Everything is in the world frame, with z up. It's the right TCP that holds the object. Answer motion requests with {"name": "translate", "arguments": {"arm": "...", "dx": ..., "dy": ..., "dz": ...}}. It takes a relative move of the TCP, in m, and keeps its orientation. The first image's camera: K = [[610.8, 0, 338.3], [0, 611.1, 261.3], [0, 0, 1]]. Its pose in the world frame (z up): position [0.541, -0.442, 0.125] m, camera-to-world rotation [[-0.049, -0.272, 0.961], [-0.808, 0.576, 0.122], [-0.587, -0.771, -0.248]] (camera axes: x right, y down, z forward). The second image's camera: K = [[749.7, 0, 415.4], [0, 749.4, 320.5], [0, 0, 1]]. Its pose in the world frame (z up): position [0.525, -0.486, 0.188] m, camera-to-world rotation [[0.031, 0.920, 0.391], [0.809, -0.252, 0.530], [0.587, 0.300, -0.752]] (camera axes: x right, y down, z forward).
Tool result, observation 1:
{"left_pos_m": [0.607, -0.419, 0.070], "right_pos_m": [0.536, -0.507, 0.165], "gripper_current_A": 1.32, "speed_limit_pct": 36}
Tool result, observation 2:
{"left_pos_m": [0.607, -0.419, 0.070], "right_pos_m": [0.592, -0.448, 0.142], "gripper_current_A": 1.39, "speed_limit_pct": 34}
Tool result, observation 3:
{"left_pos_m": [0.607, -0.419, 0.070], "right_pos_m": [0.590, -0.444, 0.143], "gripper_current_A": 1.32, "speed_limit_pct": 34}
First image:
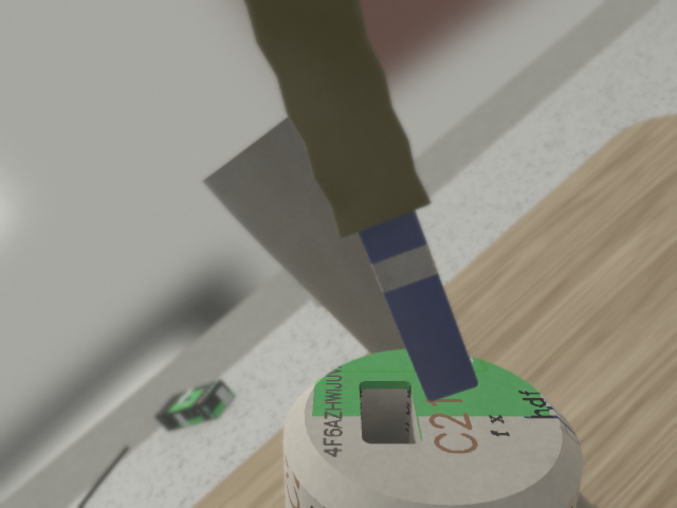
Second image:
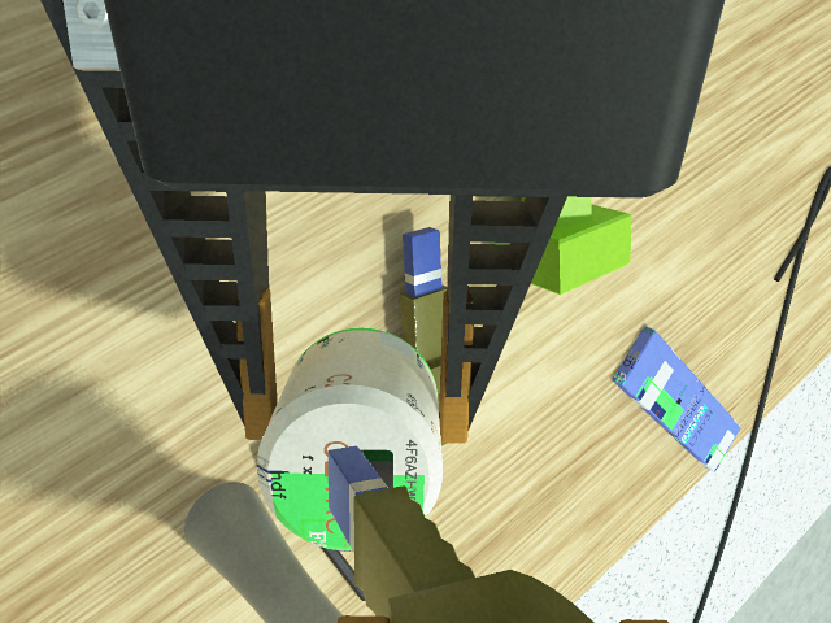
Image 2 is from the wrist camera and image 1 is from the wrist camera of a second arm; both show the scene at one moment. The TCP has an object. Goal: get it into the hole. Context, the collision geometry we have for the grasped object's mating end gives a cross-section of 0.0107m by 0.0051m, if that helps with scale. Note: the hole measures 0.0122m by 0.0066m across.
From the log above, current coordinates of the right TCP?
[0.590, -0.444, 0.143]
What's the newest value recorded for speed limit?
34%
